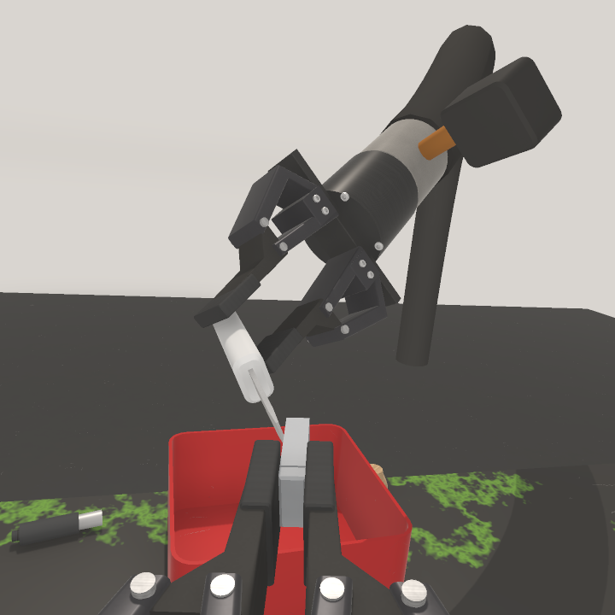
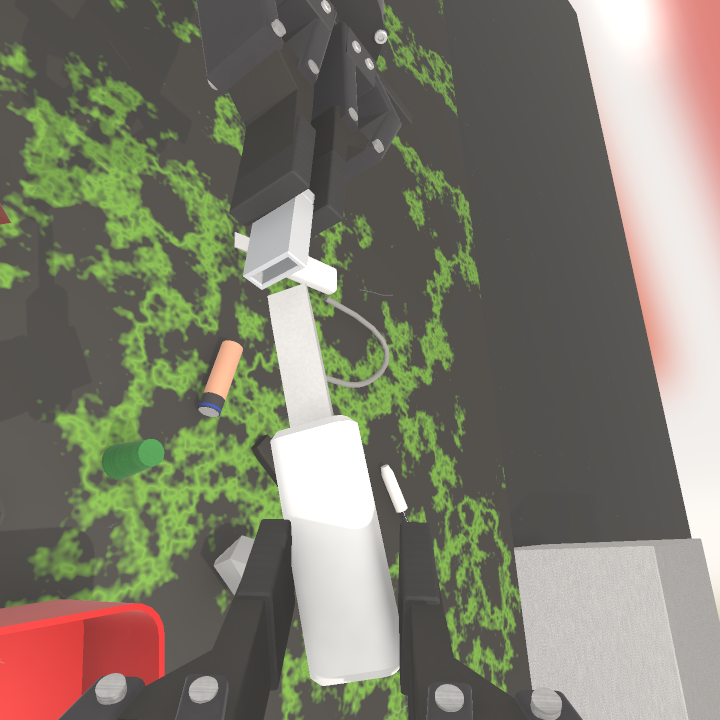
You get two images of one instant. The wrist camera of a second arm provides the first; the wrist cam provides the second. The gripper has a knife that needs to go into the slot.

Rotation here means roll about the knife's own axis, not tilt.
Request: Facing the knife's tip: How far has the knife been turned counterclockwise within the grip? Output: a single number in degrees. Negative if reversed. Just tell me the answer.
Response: -17
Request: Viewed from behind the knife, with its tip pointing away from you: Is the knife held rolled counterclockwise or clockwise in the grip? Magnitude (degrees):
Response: counterclockwise, 17°
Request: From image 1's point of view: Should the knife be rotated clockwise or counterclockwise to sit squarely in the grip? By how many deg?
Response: counterclockwise, 17°
